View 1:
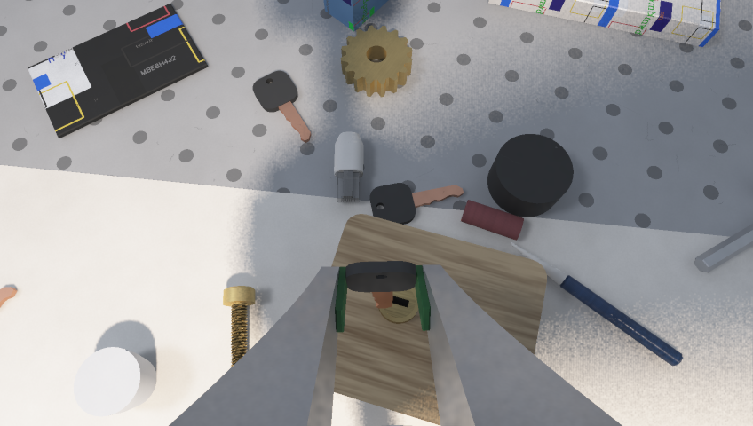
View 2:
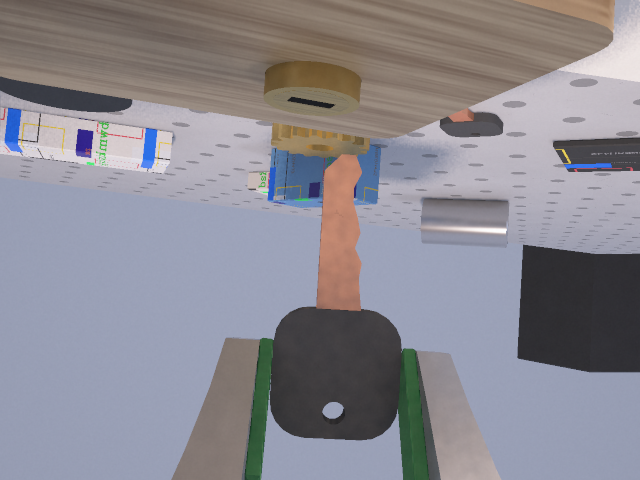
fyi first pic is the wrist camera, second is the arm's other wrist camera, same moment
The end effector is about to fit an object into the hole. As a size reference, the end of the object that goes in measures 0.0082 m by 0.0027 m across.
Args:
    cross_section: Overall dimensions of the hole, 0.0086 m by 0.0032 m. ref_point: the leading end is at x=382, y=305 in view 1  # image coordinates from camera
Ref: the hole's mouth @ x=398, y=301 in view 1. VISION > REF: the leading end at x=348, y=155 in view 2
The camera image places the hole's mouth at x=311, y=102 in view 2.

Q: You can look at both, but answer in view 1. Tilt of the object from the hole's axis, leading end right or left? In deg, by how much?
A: 1° right
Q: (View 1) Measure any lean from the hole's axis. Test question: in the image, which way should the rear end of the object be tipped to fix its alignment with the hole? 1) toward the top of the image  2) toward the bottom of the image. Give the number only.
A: 2
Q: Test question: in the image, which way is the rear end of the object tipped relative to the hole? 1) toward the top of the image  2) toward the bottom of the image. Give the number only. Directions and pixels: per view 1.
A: 1
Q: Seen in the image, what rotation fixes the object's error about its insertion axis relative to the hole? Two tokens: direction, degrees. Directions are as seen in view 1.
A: clockwise 17
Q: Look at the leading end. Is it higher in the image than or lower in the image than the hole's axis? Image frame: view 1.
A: Lower
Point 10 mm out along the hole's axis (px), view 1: x=399, y=296
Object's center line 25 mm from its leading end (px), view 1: x=381, y=288
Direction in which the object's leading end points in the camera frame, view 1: [0.03, 0.40, 0.92]
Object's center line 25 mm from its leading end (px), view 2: x=340, y=295
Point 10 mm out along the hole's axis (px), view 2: x=307, y=155
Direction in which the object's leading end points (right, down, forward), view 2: [0.06, -1.00, 0.00]
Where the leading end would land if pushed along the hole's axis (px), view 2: x=352, y=100
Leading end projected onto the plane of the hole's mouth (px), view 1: x=381, y=309
